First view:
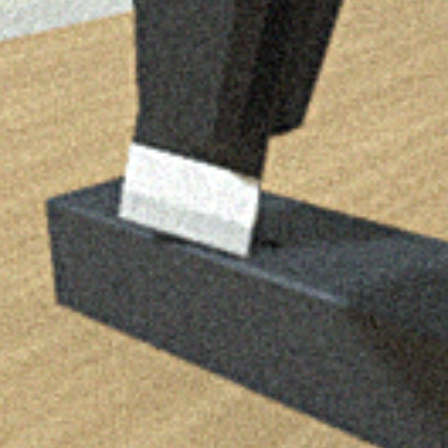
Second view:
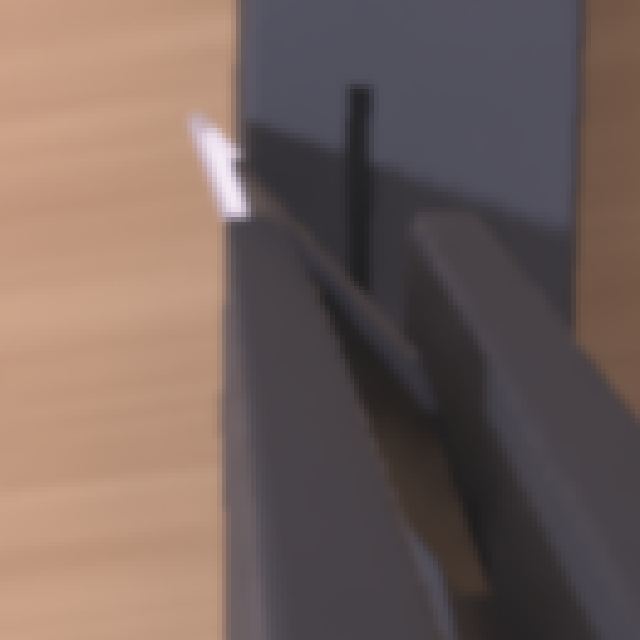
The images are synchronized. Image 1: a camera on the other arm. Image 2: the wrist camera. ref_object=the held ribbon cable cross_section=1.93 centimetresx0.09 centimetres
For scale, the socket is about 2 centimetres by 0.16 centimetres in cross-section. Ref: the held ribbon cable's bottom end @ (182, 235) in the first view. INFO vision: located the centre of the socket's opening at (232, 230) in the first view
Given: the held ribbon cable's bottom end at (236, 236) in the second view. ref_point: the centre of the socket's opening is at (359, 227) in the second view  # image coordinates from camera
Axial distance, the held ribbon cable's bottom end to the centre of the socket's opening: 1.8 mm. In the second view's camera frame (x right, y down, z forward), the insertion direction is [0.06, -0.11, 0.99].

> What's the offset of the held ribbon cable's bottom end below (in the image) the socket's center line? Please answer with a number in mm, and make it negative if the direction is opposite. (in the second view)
0
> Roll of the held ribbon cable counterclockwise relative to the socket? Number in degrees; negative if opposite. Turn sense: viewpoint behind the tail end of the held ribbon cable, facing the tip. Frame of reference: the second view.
21
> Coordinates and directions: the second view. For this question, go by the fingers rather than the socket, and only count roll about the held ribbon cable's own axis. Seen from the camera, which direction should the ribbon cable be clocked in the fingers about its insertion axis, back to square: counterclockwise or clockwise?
clockwise
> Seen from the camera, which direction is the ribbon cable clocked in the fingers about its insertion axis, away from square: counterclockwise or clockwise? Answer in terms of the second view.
counterclockwise
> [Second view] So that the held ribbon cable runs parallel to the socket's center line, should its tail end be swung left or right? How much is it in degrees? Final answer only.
Left, 13°
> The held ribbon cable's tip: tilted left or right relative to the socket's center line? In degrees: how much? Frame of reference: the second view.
Left, 13°
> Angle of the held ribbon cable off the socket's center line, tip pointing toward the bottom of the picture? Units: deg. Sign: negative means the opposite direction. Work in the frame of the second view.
-5
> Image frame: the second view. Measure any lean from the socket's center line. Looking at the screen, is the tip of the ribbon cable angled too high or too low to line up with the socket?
Too high
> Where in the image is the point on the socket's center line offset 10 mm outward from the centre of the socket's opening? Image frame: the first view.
(227, 159)
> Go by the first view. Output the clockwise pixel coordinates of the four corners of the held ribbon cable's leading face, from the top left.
(119, 216), (123, 215), (249, 254), (245, 256)
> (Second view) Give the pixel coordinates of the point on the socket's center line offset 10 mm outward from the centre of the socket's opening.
(372, 262)
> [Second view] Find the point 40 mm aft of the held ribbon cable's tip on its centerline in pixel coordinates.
(432, 469)
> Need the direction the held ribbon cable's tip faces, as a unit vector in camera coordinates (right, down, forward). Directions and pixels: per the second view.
[-0.18, -0.20, 0.96]
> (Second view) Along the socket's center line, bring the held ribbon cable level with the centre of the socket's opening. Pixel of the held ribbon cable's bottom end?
(235, 230)
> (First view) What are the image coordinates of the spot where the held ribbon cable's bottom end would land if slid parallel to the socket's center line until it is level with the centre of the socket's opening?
(183, 248)
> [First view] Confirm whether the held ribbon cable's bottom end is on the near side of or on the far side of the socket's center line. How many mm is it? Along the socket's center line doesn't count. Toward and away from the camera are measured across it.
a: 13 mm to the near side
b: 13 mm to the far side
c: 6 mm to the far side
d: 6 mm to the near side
d
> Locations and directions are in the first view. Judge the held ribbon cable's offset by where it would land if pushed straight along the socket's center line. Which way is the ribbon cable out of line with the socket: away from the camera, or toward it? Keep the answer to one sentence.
It is out of line toward the camera.
